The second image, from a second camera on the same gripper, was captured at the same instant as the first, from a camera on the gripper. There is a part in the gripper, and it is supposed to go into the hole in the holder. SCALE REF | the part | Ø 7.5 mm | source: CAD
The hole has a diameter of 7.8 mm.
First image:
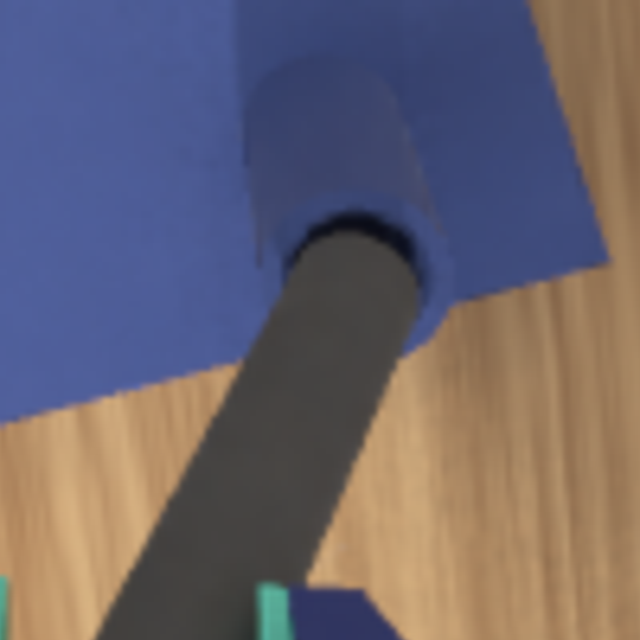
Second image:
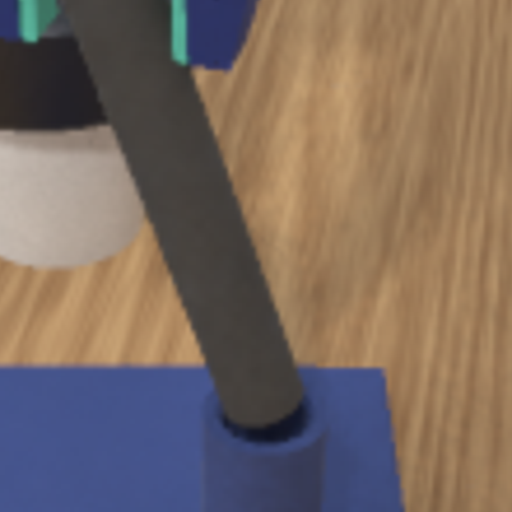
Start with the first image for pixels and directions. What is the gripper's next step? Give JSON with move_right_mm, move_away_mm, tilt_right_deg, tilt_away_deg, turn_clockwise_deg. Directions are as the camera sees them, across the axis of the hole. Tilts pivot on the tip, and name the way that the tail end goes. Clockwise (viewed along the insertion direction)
{"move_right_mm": 0.0, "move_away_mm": 0.0, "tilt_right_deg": 18, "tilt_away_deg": -1, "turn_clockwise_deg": 0}
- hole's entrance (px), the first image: (356, 278)
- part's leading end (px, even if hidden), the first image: (358, 286)
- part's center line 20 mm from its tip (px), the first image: (274, 460)
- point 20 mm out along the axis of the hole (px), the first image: (392, 434)
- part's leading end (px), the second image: (265, 402)
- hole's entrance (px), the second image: (265, 411)
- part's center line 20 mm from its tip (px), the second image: (199, 226)
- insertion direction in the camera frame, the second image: [0.03, 0.78, 0.62]
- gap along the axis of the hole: 1.1 mm
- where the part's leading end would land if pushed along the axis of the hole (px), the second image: (265, 411)
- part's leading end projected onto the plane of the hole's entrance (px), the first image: (356, 279)
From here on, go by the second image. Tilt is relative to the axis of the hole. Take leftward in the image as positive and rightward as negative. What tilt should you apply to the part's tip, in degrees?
18°
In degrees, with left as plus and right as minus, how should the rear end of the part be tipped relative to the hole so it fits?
-18°
